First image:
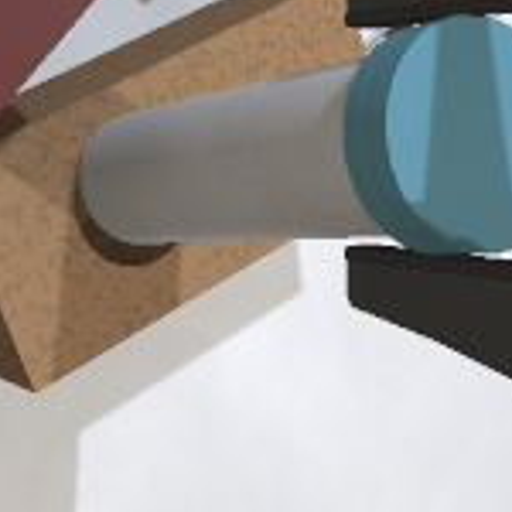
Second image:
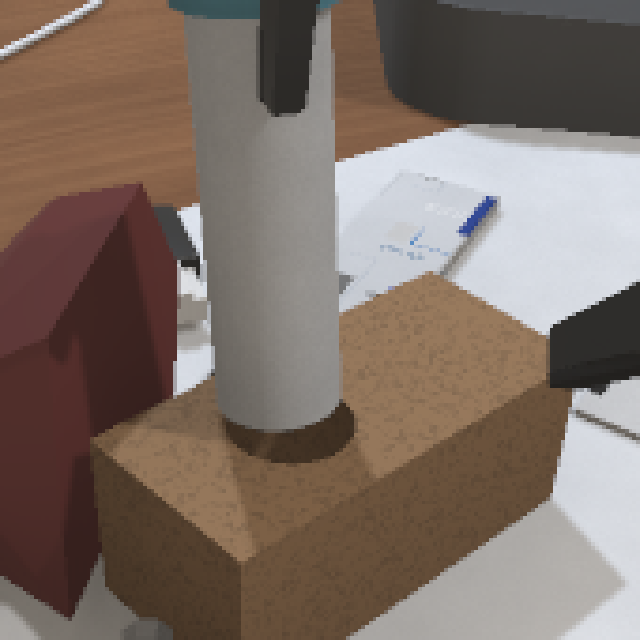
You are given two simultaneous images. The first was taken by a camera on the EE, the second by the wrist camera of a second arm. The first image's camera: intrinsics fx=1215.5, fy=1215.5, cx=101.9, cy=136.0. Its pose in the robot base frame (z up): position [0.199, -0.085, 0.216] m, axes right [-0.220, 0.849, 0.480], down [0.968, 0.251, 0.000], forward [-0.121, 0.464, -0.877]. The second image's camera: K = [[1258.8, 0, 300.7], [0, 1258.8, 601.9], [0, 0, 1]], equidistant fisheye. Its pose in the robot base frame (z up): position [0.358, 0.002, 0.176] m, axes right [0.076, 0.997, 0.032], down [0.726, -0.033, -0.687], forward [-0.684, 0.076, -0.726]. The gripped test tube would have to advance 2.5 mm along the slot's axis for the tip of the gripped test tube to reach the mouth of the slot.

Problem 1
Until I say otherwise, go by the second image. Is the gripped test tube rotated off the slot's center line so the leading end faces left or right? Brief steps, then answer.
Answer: Leading end at (278,400)
50 mm back along its center line: (264,136)
If it were straight, that would be at (285,146)
The difference has a component of 22.2 px left
At about 6.44 px/mm, that's 22.2 / 6.44 = 3.4 mm
Its back end leans asin(3.4 / 50) = 4° that way, so its leading end points right
Answer: Right
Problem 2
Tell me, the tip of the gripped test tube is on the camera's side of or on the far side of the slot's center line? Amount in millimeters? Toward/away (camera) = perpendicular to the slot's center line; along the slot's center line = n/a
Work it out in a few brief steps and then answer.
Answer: The second image: leading end at (278,400), slot at (290,421)
The first image: leading end at (136,178), slot at (134,198)
Let g be the gap along the axis, d the offset away from the second image's camera, and s the offset to the right in the second image
s ≈ -2.1 mm
In the second image it looks 3.8 mm out along the axis: 0.78 g + 0.62 d = 3.8
In the first image it looks -3.4 mm across the axis (down is positive): -0.97 d + 0.24 s = -3.4
Solving: g = 2.5 mm, d = 3.0 mm
Answer: 3.0 mm to the far side
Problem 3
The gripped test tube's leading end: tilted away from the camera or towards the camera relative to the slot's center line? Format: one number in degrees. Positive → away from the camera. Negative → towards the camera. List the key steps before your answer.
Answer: If it were straight, the gripped test tube would be seen about 53° from end-on
It's seen about 57° from end-on
Its back end leans 57 - 53 = 4° away from the camera, so its leading end points towards the camera
Answer: -4
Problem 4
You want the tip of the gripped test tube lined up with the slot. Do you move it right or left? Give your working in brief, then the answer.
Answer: Leading end at (278,400), slot at (290,421)
Gap along the axis ≈ 2.5 mm
Pushed straight in, it lands at (278,411)
Its miss has a component of 12.0 px left
Scale that way ≈ 5.62 px/mm
Offset = 12.0 / 5.62 = 2.1 mm
Answer: Right
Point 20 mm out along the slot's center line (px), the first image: (198,204)
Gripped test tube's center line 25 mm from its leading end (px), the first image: (214,168)
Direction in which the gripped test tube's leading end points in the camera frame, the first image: [-0.44, 0.09, 0.89]
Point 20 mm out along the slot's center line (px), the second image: (293,328)
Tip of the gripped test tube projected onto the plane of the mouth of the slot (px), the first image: (129,178)
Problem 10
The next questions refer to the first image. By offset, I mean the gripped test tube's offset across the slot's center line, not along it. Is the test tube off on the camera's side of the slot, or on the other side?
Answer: the camera's side
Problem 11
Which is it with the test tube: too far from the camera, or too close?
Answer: Too close to the camera, 1.3 mm.
